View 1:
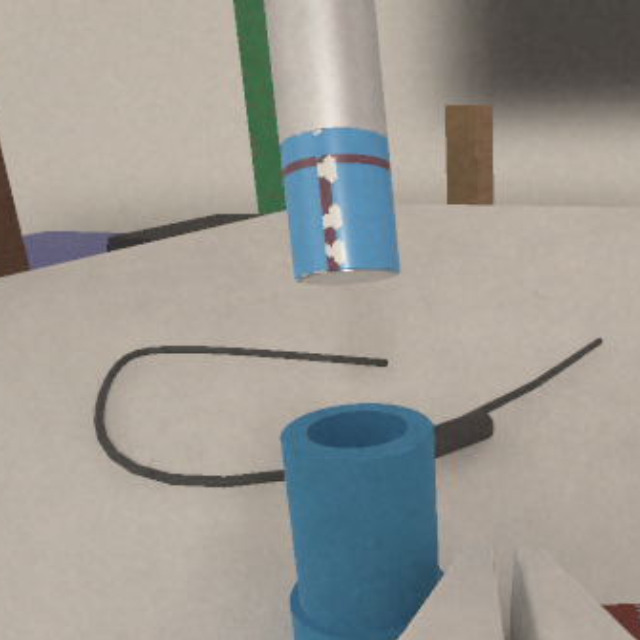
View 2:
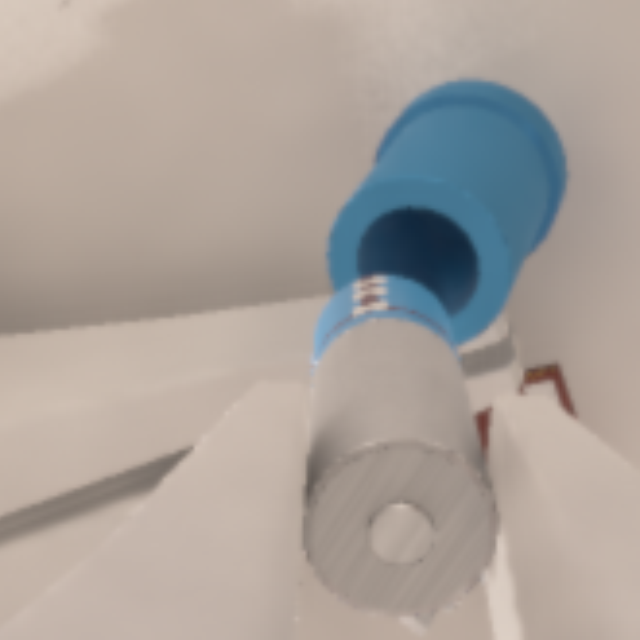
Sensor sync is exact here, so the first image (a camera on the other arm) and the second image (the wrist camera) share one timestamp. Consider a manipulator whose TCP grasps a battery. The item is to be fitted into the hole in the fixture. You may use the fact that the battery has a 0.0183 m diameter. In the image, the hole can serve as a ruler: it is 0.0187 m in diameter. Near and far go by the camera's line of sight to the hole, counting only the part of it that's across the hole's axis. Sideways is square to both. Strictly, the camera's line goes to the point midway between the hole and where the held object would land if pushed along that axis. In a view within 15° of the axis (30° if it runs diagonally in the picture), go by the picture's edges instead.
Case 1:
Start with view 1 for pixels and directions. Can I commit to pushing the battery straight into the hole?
Not yet. Tilt the battery's back end 18 degrees toward the viewer, pivoting on its tip. Shift the battery 1.7 mm toward the viewer. Then push it straight in.
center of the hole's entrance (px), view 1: (357,428)
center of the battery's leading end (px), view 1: (348,278)
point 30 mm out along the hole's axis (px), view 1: (344,263)
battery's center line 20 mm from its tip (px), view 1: (336,159)
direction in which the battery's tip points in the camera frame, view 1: [0.09, 0.99, 0.10]
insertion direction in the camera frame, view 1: [0.02, 0.91, 0.40]
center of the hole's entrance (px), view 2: (417,266)
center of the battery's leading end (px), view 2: (383,341)
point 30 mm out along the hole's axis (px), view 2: (365,352)
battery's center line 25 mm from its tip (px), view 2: (388,399)
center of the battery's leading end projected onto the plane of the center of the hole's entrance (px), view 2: (428,264)
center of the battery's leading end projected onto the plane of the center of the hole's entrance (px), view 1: (359,425)
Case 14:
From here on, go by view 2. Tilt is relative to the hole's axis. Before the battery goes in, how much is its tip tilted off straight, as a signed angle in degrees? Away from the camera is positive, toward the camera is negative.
+16°
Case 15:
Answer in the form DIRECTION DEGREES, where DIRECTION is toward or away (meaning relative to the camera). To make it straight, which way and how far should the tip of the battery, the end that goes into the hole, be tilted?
toward 16
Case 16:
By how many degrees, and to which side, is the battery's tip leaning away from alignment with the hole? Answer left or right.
9 degrees, left
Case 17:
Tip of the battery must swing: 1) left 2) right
2
